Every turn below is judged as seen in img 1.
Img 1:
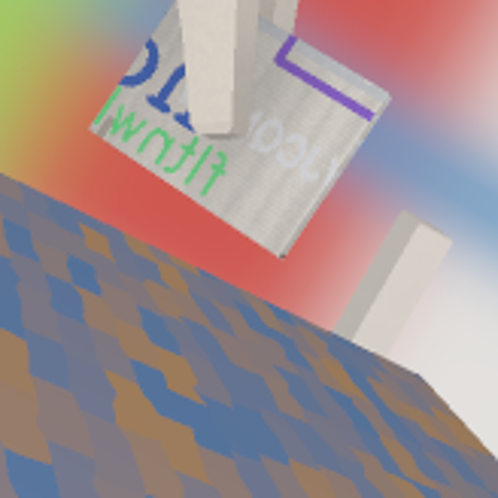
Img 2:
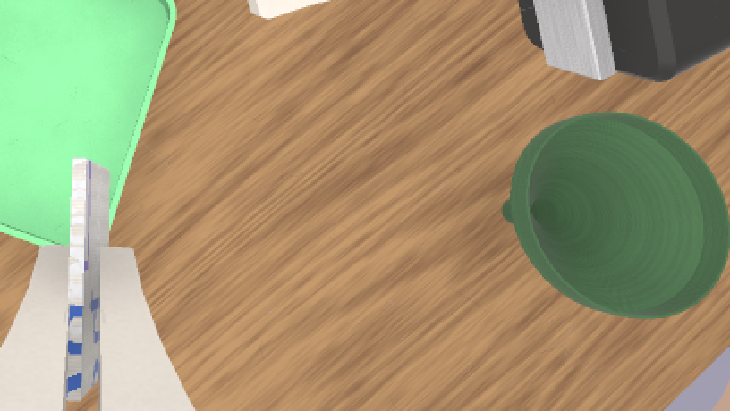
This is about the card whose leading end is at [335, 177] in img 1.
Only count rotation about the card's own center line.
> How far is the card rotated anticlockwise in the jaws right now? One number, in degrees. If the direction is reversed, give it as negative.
-9
